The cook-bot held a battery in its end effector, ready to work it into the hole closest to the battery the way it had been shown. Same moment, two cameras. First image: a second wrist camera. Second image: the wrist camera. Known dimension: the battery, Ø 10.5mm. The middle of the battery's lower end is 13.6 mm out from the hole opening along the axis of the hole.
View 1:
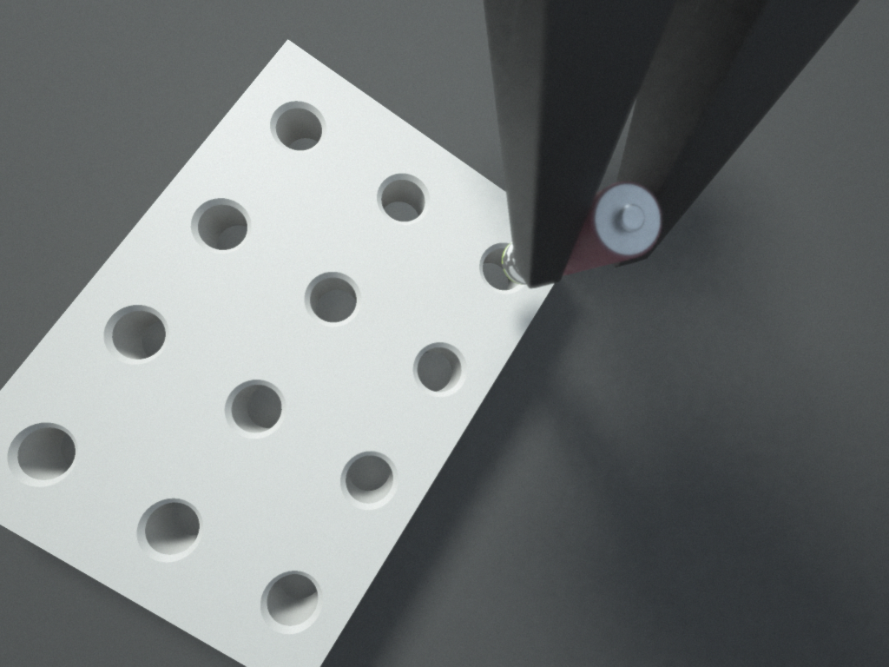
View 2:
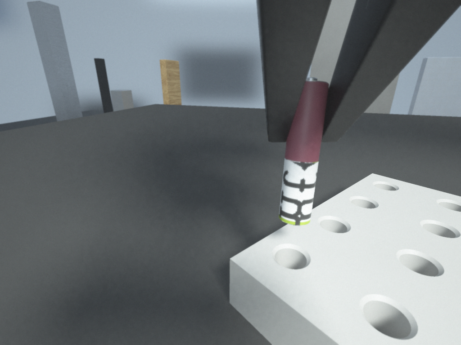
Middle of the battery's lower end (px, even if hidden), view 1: [523, 262]
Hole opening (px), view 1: [504, 268]
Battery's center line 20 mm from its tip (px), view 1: [558, 247]
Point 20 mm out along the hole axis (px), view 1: [531, 244]
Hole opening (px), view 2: [291, 255]
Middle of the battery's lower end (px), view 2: [294, 219]
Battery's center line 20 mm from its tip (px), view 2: [300, 162]
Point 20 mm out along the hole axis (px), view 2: [297, 206]
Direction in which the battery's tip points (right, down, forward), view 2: [-0.04, 0.97, 0.26]
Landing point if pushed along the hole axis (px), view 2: [290, 251]
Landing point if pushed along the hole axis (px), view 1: [506, 276]
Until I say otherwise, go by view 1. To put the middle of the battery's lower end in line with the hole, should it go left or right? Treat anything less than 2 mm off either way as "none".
none
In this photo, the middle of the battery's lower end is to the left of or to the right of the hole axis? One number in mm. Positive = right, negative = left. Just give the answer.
0.4
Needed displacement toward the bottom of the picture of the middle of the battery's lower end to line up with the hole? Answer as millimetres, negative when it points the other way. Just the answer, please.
-2.1
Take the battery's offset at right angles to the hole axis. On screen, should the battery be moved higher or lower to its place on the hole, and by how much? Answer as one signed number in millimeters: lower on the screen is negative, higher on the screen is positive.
+2.1 mm
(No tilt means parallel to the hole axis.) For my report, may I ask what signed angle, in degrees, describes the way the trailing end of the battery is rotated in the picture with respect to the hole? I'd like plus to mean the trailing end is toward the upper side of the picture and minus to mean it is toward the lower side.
-8°
